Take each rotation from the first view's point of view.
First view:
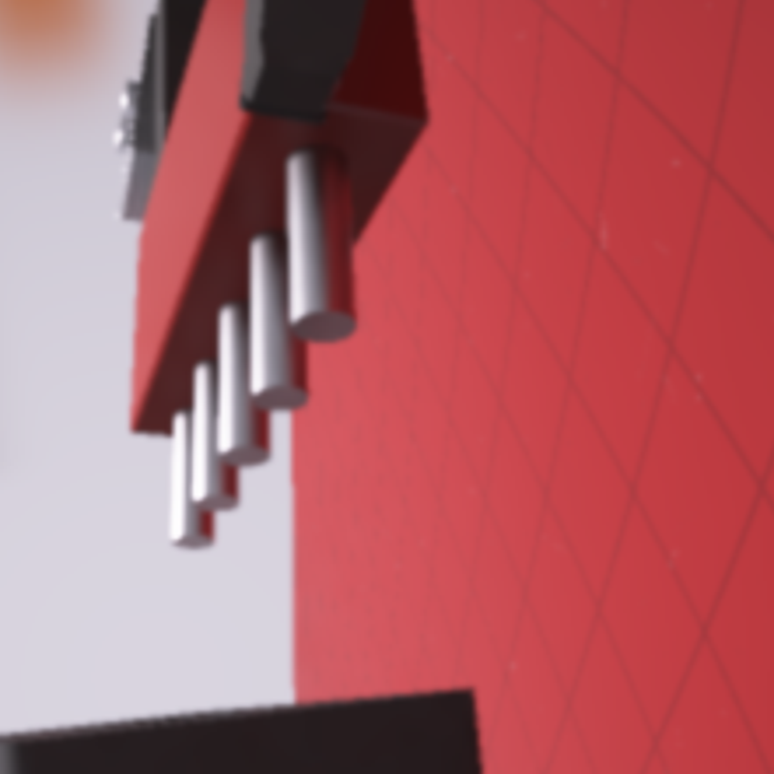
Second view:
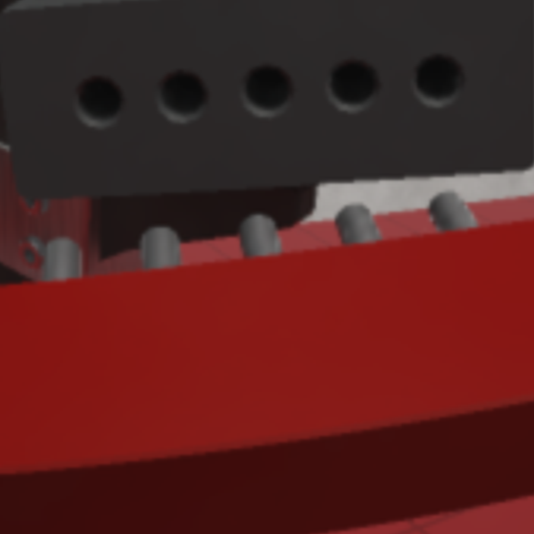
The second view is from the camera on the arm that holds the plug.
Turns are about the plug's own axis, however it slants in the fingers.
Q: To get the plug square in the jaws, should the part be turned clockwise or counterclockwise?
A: Counterclockwise

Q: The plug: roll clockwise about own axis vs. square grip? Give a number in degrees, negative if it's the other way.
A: 3
